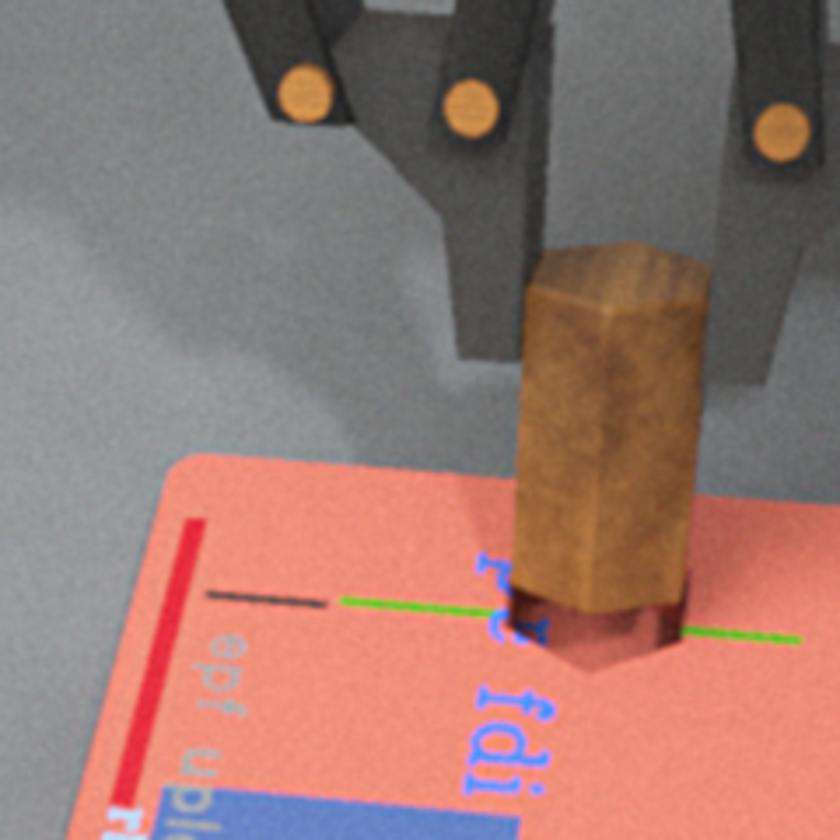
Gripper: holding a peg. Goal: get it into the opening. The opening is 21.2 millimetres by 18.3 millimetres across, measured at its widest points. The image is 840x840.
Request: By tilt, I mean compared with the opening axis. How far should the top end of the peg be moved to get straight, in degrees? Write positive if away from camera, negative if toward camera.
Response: -19°
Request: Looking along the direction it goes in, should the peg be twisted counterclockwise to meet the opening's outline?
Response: Yes.
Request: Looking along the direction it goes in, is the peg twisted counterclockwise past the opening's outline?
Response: No.
